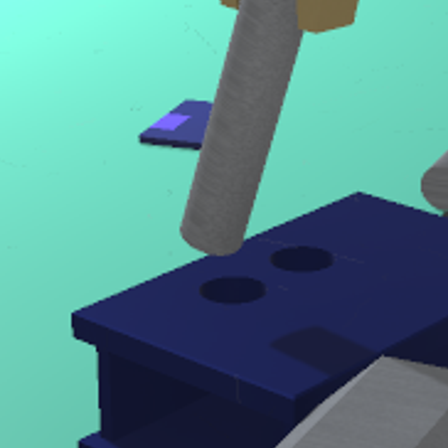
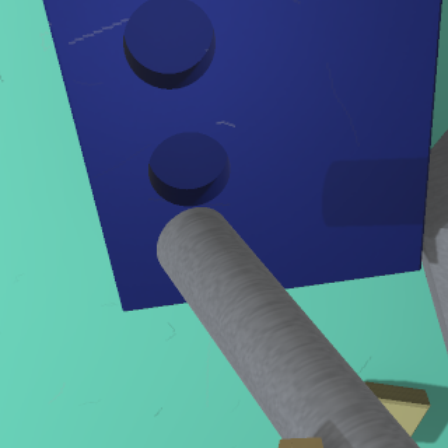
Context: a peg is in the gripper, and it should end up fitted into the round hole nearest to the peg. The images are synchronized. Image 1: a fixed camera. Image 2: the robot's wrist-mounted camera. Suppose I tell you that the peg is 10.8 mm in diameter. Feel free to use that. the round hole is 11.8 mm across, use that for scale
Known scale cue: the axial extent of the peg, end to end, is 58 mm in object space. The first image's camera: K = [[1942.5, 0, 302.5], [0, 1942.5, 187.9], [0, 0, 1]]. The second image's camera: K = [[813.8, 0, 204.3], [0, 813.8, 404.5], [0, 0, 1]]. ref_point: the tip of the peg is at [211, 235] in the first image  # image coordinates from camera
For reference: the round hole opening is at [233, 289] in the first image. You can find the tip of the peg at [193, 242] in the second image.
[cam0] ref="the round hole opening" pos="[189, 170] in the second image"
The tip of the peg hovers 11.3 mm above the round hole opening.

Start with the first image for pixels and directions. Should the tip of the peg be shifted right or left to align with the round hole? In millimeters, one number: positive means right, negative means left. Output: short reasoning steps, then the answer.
Tip at [211, 235], round hole at [233, 289]
Gap along the axis ≈ 11.3 mm
Pushed straight in, it lands at [212, 296]
Its miss has a component of 20.9 px left
Scale that way ≈ 5.86 px/mm
Offset = 20.9 / 5.86 = 3.6 mm
Answer: 3.6
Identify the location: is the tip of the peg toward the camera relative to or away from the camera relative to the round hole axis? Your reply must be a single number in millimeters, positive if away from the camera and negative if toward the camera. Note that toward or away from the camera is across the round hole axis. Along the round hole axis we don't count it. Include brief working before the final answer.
The first image: tip at [211, 235], round hole at [233, 289]
The second image: tip at [193, 242], round hole at [189, 170]
Let g be the gap along the axis, d the offset away from the first image's camera, and s the offset to the right in the first image
s ≈ -3.6 mm
In the first image it looks 9.3 mm out along the axis: 0.92 g + 0.4 d = 9.3
In the second image it looks 9.5 mm out along the axis: 0.5 g - 0.6 d - 0.63 s = 9.5
Solving: g = 11.3 mm, d = -2.7 mm
Answer: -2.7
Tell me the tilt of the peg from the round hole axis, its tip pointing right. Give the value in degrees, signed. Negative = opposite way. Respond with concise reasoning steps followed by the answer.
Tip at [211, 235]
30 mm back along its center line: [252, 88]
If it were straight, that would be at [207, 63]
The difference has a component of 43.5 px right
At about 6.22 px/mm, that's 43.5 / 6.22 = 7.0 mm
Its tail end leans asin(7.0 / 30) = 13° that way, so its tip points left
Answer: -13
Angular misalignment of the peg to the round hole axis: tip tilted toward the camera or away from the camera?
away
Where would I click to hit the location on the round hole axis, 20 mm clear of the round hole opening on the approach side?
[231, 180]
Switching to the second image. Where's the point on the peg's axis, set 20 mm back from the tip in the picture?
[258, 326]
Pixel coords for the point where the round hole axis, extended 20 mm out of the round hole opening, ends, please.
[196, 251]
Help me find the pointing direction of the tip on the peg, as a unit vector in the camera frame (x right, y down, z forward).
[-0.41, -0.65, 0.65]
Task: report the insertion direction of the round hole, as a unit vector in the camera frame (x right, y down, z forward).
[-0.06, -0.72, 0.70]
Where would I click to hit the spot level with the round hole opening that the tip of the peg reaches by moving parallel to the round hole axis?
[189, 198]
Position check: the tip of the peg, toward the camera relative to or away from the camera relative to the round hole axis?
away
